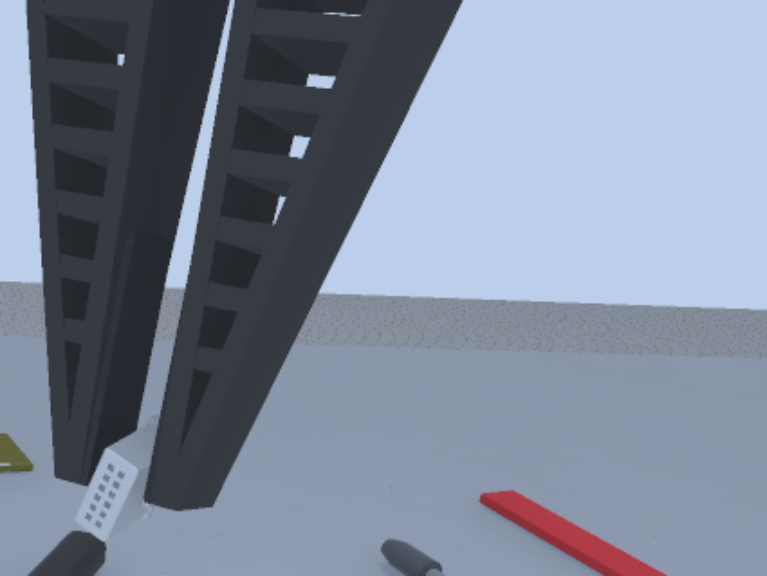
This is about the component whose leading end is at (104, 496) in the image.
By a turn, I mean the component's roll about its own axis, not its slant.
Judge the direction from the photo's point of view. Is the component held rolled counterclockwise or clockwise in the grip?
clockwise
